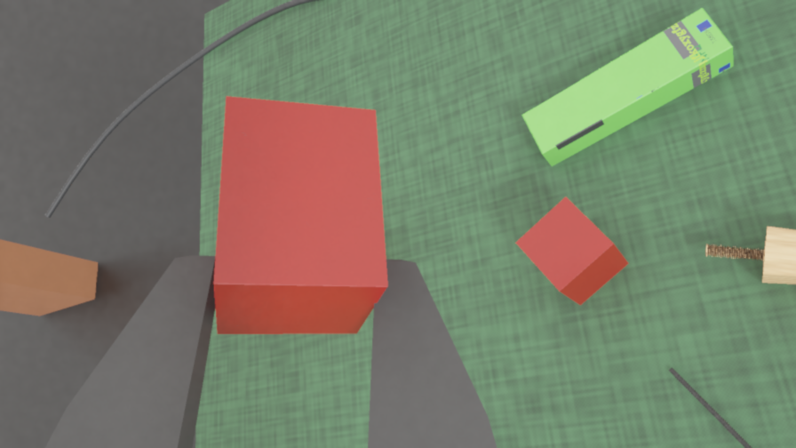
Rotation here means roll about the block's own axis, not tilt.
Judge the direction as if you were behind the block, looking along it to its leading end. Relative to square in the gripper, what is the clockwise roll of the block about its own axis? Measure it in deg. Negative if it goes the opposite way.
13.9
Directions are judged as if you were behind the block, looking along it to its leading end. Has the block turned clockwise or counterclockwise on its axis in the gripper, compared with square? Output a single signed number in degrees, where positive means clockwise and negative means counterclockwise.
13.9
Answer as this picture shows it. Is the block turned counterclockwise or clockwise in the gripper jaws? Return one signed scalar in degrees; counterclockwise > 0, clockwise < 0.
-13.9
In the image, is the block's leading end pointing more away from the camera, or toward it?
away
